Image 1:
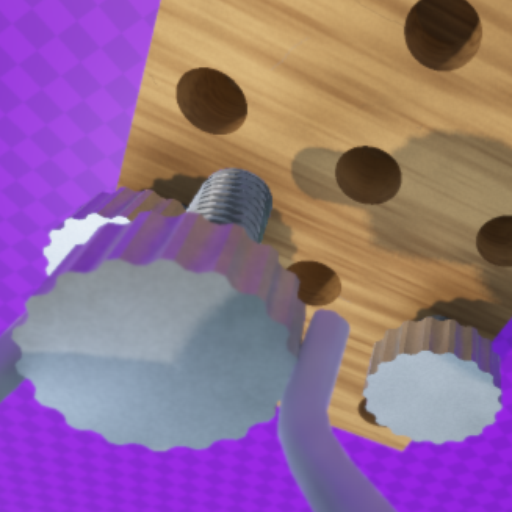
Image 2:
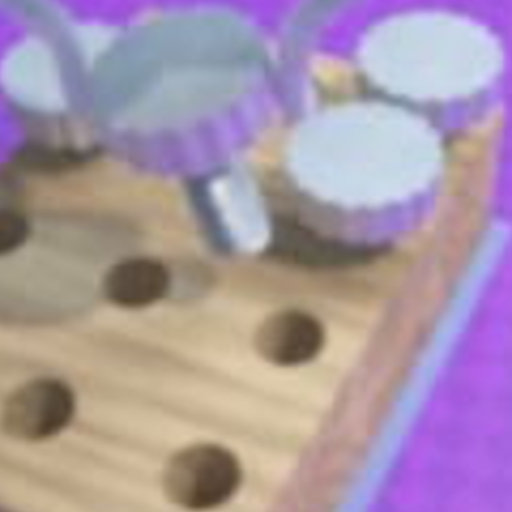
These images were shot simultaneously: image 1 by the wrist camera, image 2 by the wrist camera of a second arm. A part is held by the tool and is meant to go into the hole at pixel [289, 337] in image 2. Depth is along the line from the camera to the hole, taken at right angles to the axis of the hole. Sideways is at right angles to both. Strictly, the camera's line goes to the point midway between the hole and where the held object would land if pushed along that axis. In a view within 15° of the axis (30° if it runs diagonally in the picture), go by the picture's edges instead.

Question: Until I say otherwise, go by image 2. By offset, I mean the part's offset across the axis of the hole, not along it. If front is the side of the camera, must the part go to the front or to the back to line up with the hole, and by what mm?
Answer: To the front, 16 mm.
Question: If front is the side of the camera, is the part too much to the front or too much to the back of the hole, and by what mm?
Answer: Too much to the back, 16 mm.
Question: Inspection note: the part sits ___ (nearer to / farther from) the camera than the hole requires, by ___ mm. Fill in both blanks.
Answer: Farther from, 16 mm
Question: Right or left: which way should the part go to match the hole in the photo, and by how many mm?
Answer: Right, 10 mm
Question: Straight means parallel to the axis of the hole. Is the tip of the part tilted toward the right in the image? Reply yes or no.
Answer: yes
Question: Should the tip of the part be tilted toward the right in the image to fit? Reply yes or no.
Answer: no
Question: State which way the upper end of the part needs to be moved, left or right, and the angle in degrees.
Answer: Right, 10 degrees
